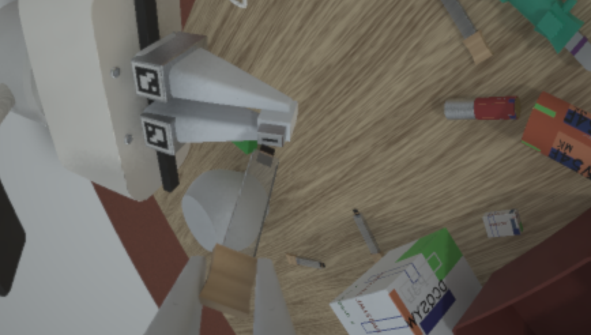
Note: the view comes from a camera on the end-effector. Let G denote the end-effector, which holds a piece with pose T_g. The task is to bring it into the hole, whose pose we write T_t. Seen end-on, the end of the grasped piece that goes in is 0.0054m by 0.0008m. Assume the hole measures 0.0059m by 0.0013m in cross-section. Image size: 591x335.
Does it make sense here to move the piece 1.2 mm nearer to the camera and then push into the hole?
Not yet. That move goes the wrong way. Tilt the piece's back end 3° to the left and 5° nearer to the camera, pivoting on its tip. Twist it 22° anticlockwise, as seen from its back end. Move the piece 1.2 mm further from the camera. Then slide it straight in.
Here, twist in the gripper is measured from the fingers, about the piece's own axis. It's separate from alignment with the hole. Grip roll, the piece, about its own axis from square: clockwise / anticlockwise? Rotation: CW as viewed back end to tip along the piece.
Clockwise
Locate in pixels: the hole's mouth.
[269, 140]
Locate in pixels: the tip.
[268, 147]
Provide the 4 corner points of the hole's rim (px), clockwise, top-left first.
[262, 137], [277, 139], [277, 142], [262, 140]
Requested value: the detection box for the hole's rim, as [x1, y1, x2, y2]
[262, 137, 277, 142]
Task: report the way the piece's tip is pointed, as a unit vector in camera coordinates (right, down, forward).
[0.20, -0.61, 0.77]
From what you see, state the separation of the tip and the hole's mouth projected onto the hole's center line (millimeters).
5.7
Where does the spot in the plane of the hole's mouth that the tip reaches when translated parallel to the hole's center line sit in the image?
[271, 138]
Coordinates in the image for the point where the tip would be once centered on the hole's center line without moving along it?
[266, 149]
